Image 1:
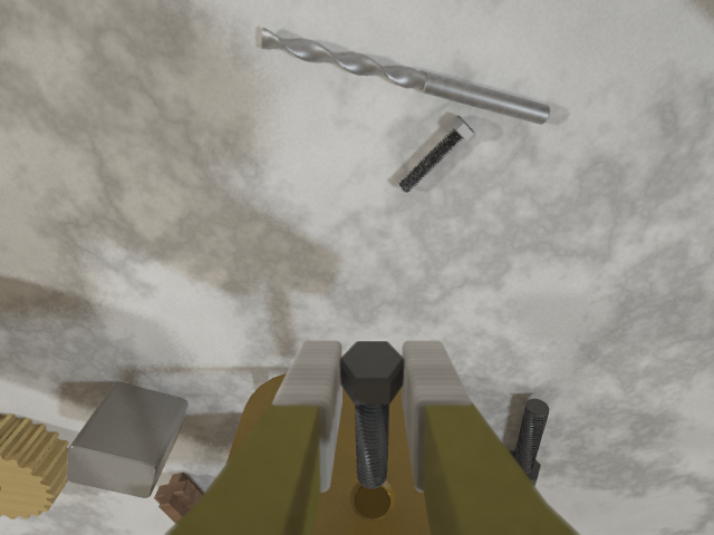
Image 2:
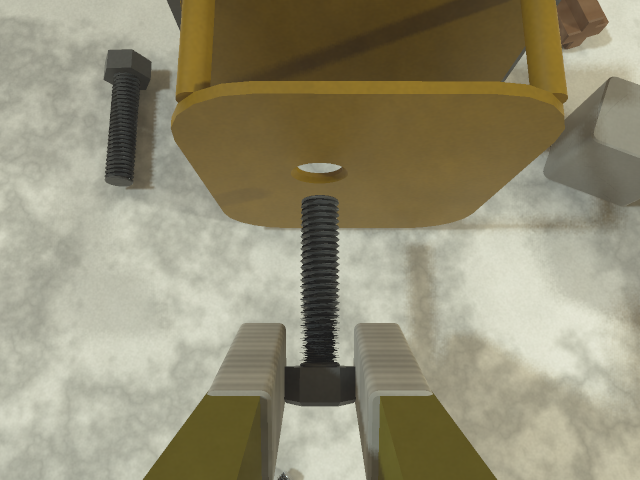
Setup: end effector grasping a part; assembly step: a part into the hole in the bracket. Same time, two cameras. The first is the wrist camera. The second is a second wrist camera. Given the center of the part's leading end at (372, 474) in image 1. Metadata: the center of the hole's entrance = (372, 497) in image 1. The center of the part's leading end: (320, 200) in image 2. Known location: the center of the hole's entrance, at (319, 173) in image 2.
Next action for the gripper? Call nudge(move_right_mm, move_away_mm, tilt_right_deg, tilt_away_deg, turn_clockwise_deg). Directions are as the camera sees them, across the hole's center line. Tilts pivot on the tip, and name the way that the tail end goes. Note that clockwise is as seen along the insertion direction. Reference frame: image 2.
nudge(-0.1, -3.2, 0, 0, 0)
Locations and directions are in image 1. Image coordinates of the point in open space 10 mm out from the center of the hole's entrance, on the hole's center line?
(372, 473)
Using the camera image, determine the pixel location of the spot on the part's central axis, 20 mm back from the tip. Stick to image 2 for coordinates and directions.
(320, 297)
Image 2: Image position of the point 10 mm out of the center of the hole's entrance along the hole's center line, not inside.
(319, 221)
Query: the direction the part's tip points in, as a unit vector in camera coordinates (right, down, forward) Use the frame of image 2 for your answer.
[0.00, -0.97, 0.22]
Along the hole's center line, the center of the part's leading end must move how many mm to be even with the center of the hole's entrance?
4.6 mm
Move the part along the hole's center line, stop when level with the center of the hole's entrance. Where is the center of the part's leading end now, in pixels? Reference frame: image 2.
(320, 179)
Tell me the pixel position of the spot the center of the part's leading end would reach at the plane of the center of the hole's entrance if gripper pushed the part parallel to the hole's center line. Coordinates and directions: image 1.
(372, 485)
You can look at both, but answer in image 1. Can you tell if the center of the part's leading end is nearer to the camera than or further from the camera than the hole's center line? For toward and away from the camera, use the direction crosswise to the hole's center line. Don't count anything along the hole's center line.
Further
